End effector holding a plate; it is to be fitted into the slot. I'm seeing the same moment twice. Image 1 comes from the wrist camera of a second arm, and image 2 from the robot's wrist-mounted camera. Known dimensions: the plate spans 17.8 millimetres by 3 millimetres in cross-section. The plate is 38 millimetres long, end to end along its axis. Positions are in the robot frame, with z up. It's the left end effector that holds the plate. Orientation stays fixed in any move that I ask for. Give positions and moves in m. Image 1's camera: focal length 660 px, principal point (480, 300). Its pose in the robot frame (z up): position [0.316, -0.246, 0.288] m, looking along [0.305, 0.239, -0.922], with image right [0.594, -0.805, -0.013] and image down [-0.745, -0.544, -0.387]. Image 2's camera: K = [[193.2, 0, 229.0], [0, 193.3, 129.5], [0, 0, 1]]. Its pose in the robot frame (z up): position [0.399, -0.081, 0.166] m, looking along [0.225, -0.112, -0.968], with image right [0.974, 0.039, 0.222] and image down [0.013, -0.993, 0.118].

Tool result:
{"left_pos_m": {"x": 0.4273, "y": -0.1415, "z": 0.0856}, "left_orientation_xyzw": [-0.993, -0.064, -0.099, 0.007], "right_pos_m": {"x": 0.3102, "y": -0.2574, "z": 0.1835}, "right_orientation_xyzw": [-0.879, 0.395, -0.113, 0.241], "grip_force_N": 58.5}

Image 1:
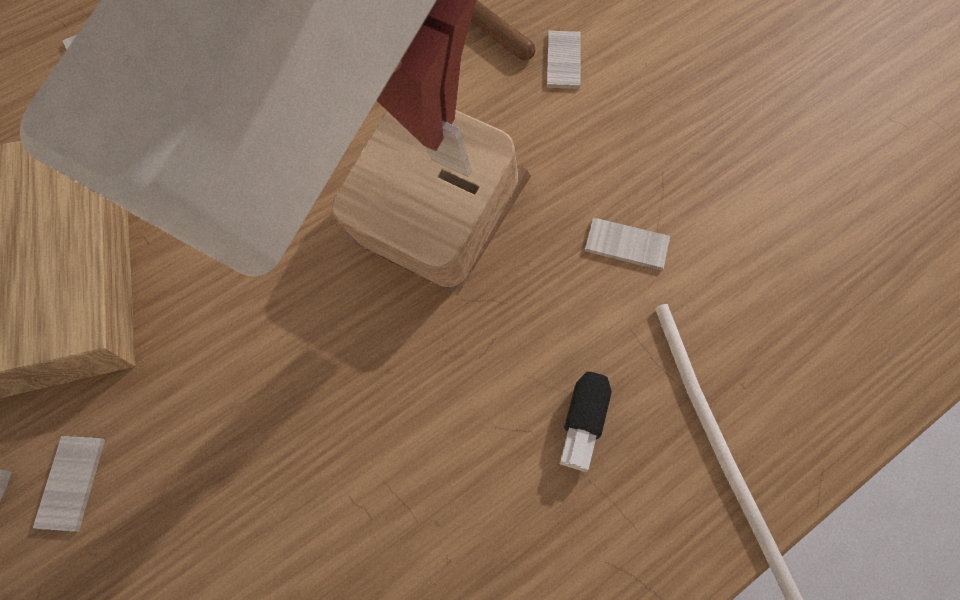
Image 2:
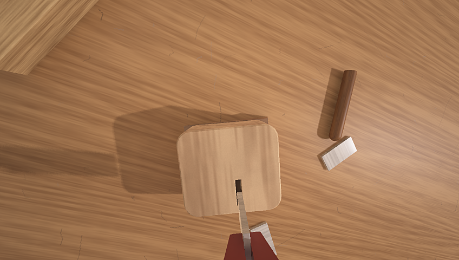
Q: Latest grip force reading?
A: 58.5 N
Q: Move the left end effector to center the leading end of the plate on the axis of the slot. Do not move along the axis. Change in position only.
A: {"x": 0.0005, "y": 0.0000, "z": 0.0001}
